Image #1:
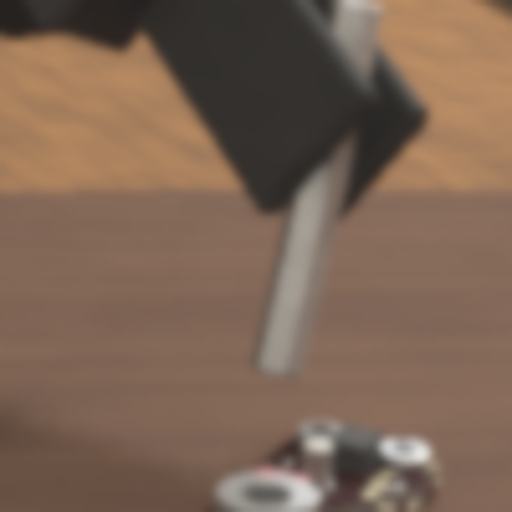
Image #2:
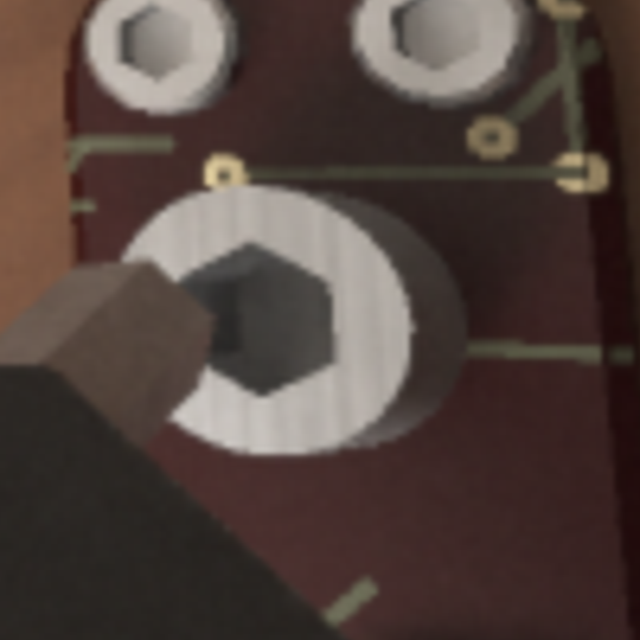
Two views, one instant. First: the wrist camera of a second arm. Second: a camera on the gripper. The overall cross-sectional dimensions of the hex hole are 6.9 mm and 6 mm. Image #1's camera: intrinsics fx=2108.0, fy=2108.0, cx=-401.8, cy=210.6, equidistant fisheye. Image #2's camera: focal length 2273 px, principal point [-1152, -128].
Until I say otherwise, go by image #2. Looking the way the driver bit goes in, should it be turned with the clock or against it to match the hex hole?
Against it
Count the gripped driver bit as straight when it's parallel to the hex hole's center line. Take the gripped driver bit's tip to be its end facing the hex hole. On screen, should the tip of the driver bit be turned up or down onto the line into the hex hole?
down
